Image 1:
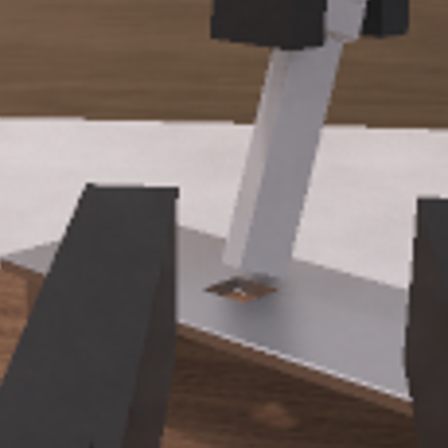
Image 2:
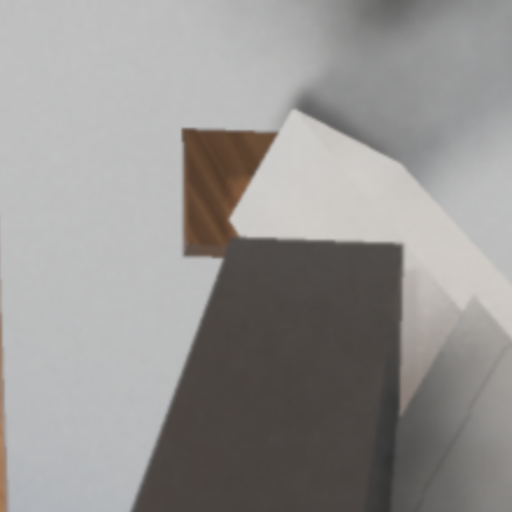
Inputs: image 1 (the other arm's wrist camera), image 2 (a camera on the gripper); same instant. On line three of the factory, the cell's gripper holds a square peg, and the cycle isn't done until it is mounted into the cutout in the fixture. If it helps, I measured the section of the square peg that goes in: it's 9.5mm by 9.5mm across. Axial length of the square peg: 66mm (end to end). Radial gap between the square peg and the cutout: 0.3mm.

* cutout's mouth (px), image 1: (240, 289)
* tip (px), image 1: (253, 270)
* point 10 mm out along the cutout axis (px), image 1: (242, 237)
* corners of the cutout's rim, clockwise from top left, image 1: (201, 289), (237, 276), (279, 289), (243, 303)
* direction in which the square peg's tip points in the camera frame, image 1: [-0.24, 0.97, 0.00]
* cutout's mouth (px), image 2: (250, 195)
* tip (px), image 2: (315, 191)
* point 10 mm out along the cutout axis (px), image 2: (234, 239)
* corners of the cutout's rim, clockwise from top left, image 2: (182, 127), (318, 133), (317, 261), (182, 256)
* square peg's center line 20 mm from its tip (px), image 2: (386, 282)
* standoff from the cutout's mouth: 2.2 mm
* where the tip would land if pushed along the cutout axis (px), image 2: (318, 182)
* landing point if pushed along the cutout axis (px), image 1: (253, 281)

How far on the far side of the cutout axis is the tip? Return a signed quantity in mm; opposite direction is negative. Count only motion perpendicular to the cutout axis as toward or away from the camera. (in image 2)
-2.7

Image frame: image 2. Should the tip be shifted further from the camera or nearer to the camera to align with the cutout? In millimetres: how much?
2.7 mm further

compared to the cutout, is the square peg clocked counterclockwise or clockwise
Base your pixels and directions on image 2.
clockwise

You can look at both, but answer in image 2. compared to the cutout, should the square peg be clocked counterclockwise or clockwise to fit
counterclockwise

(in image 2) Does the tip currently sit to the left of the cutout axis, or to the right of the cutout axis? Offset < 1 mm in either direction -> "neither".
right

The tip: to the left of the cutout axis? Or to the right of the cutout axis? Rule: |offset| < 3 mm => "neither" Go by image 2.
right

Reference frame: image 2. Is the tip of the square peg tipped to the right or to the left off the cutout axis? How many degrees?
17.8° left

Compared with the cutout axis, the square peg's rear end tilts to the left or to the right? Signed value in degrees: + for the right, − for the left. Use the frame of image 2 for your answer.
17.8
